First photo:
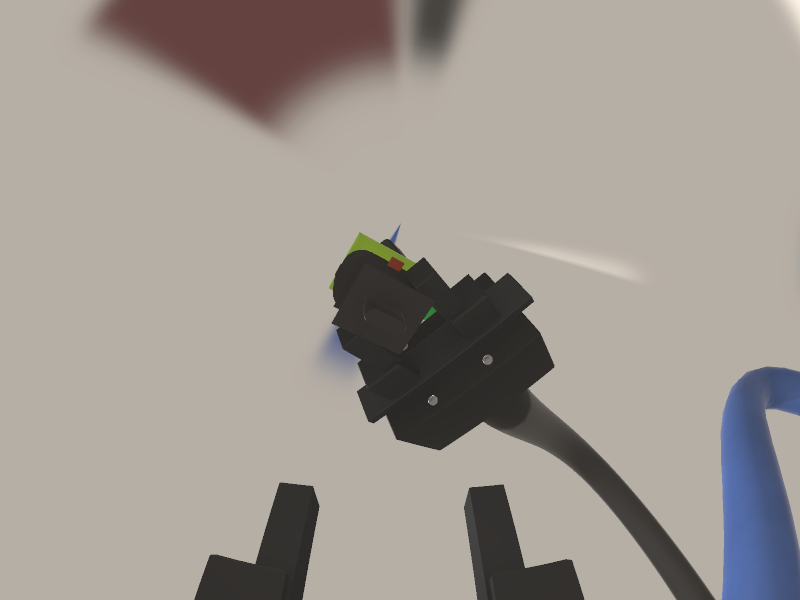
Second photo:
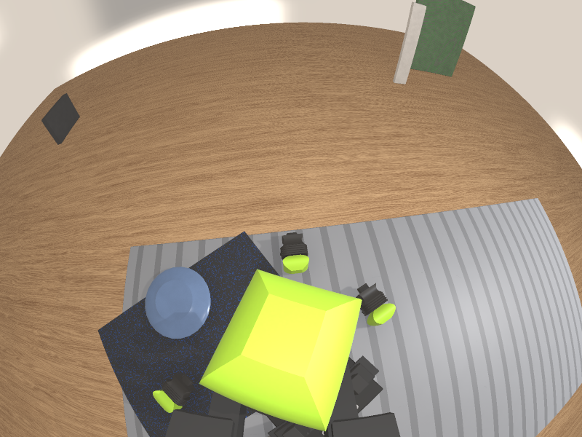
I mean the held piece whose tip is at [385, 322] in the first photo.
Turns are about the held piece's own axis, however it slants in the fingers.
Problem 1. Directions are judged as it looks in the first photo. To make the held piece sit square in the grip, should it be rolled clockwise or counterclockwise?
Clockwise
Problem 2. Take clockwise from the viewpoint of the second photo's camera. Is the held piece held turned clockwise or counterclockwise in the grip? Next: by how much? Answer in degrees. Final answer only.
Clockwise, 19°
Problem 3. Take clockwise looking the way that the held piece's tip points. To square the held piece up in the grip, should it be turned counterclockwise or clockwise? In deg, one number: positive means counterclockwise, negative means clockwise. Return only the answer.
19
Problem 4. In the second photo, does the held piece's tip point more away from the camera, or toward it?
Away
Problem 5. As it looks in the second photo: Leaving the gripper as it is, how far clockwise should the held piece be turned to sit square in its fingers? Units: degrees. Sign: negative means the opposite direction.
-19
